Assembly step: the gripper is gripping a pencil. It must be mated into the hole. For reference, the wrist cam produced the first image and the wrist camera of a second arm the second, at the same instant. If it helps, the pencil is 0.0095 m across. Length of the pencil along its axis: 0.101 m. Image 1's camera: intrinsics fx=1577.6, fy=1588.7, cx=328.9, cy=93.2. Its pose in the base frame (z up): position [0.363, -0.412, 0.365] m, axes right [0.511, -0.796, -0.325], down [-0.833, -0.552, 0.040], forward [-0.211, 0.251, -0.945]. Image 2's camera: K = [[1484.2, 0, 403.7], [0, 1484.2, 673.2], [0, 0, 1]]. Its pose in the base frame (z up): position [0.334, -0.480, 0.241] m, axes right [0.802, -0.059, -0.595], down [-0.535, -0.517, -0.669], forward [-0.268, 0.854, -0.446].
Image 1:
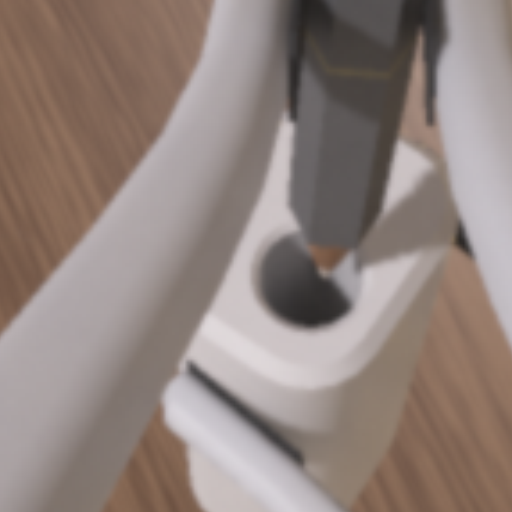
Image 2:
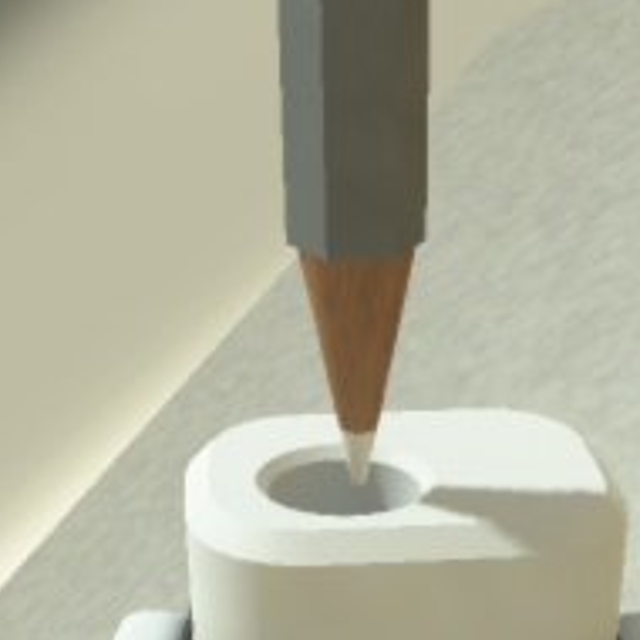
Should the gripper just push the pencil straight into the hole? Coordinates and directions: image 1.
Not yet. Move the pencil 2 mm left. Then guide it straight in.
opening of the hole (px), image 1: [311, 274]
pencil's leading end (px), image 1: [325, 273]
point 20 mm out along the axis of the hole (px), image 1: [319, 197]
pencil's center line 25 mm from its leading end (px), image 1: [339, 177]
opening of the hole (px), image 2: [344, 478]
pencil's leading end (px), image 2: [358, 482]
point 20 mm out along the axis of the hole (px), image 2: [342, 203]
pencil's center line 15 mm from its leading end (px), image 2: [356, 280]
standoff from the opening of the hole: 0 mm
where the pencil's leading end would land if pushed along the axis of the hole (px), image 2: [358, 484]
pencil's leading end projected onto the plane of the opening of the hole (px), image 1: [325, 273]
